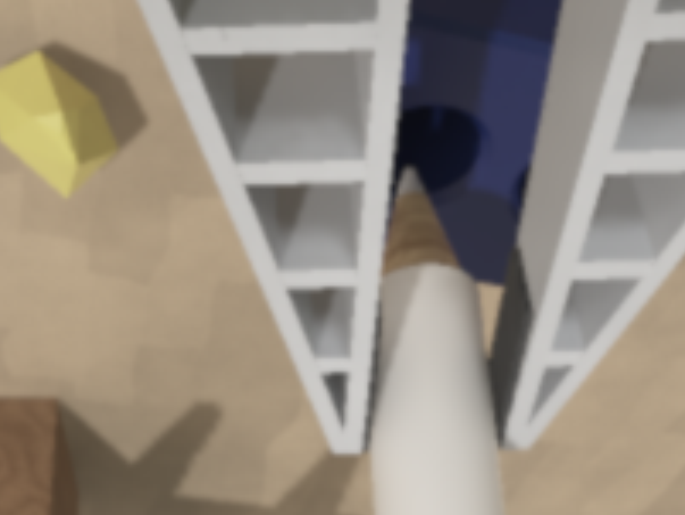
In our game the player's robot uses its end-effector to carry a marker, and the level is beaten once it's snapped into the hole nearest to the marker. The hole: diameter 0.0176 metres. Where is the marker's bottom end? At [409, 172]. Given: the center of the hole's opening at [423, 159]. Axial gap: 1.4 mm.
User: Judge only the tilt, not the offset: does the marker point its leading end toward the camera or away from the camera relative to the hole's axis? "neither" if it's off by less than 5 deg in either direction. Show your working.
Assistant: If it were straight, the marker would be seen about 45° from end-on
It's seen about 47° from end-on
Its tail end leans 47 - 45 = 2° away from the camera, so its leading end points toward the camera
Final answer: neither
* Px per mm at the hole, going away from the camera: 5.0
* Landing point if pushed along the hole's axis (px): [408, 165]
